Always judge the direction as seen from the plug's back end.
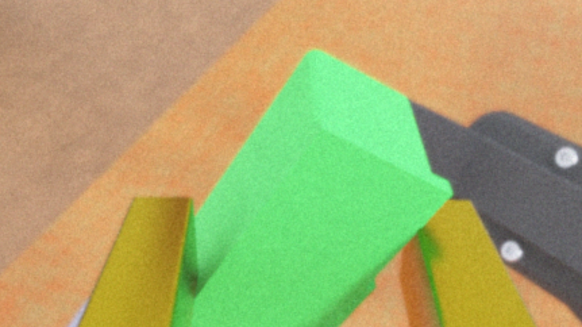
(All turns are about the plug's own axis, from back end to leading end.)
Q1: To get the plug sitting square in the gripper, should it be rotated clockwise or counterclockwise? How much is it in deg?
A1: 30° counterclockwise

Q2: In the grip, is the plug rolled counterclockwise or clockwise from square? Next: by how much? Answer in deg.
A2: 30° clockwise
